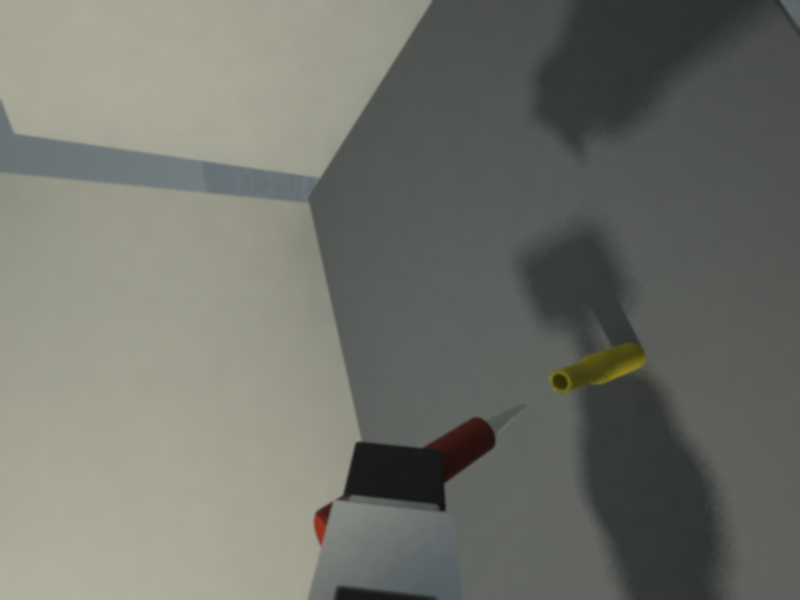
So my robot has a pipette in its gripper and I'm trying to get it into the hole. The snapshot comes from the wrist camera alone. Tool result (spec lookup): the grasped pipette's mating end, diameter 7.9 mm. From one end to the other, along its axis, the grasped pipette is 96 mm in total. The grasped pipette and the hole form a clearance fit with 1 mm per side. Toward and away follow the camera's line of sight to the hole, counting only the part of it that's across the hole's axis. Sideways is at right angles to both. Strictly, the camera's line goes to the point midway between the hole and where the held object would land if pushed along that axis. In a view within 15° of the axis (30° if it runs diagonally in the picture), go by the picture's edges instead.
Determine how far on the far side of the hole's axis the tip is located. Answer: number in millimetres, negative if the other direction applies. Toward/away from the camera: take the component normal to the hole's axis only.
-29.7
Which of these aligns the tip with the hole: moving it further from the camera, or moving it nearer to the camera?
Further
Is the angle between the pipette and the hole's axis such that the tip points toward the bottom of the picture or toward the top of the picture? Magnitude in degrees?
Up, 7°
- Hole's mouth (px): (559, 381)
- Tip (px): (524, 405)
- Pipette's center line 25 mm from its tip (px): (488, 428)
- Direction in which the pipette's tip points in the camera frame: [0.76, -0.18, 0.62]
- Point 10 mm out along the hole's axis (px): (550, 385)
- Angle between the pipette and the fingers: 46°
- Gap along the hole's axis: 77.2 mm
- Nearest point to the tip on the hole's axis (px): (474, 412)
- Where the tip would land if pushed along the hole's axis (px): (608, 372)
